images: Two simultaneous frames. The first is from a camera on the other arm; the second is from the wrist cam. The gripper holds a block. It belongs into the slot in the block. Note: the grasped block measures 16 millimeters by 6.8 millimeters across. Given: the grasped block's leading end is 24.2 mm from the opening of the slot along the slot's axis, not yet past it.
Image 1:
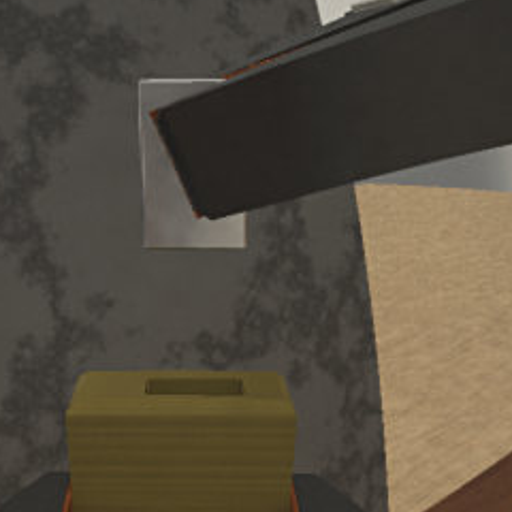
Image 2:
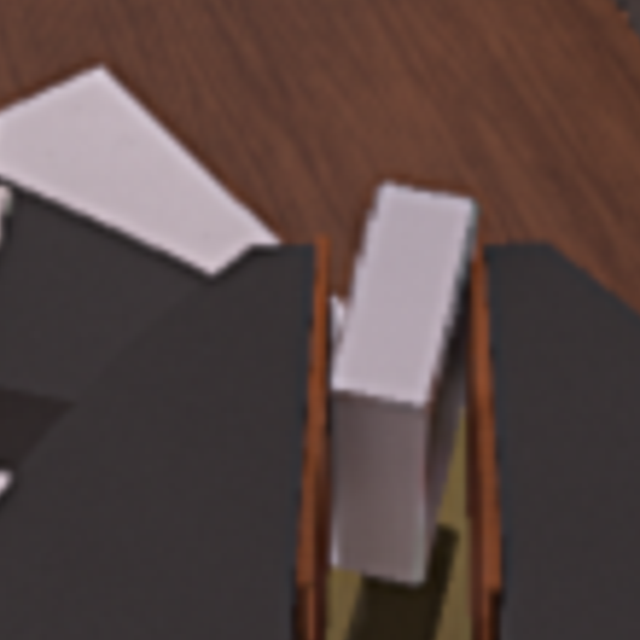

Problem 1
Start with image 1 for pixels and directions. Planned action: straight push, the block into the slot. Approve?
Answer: Yes. It's lined up and straight, so guide it straight in.

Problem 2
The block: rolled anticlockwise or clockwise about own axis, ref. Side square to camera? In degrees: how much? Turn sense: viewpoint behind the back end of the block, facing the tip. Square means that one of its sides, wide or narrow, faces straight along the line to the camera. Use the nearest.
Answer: Anticlockwise, 1 degree

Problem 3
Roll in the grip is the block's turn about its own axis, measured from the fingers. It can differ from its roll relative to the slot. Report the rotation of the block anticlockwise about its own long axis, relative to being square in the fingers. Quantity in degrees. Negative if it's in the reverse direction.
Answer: -12
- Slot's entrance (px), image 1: (194, 386)
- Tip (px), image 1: (194, 246)
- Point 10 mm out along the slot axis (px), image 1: (195, 330)
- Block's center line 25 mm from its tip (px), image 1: (191, 89)
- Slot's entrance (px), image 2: (398, 606)
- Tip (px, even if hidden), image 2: (400, 481)
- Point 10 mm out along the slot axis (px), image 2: (398, 559)
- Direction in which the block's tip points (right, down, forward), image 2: [0.09, 0.58, 0.81]
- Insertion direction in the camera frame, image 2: [0.10, 0.58, 0.81]
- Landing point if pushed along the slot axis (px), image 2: (399, 606)
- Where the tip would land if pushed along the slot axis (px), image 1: (194, 386)
